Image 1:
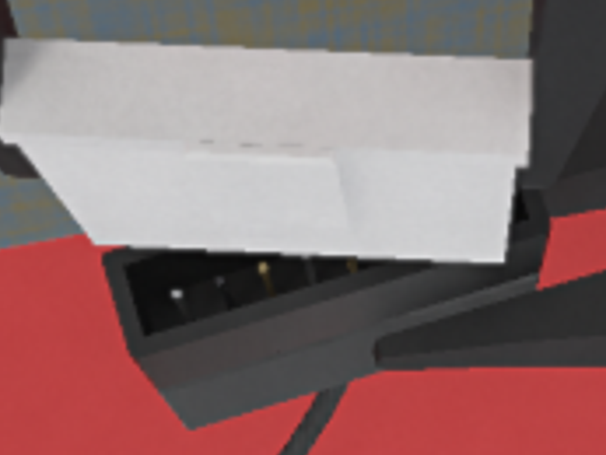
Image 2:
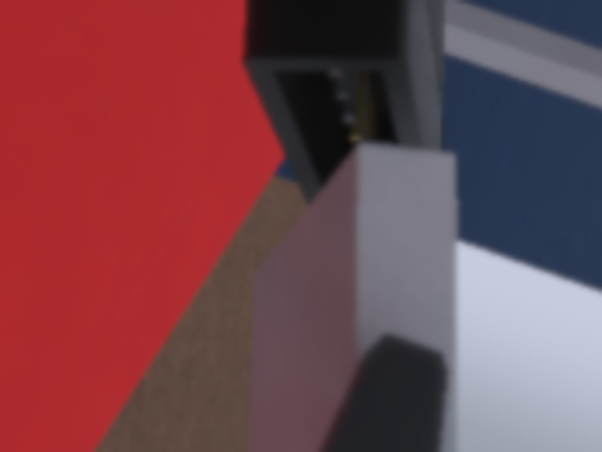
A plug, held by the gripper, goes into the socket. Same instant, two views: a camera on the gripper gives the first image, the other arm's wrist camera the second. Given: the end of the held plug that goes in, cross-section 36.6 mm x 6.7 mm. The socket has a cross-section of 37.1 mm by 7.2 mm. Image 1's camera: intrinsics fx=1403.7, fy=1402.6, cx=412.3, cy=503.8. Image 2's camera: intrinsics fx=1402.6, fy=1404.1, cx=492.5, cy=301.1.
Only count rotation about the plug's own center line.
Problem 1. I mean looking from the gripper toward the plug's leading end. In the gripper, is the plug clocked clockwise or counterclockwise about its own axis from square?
Clockwise

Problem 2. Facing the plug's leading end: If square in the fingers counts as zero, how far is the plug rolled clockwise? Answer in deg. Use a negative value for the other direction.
-1.8
